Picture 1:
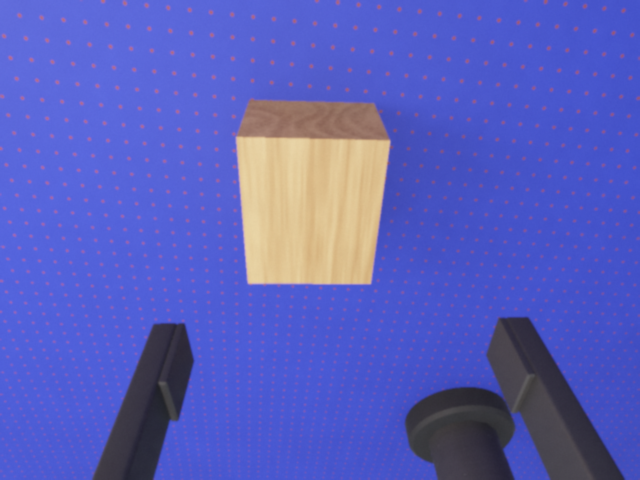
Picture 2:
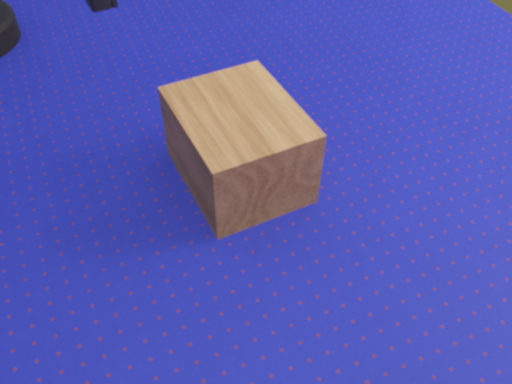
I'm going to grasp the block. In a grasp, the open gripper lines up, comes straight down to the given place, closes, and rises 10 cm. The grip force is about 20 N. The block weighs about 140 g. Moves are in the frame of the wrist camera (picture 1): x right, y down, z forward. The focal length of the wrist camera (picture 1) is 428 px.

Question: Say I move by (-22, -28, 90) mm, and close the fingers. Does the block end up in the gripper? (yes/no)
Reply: yes

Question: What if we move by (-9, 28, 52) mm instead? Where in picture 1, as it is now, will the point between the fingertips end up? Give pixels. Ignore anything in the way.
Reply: (315, 375)
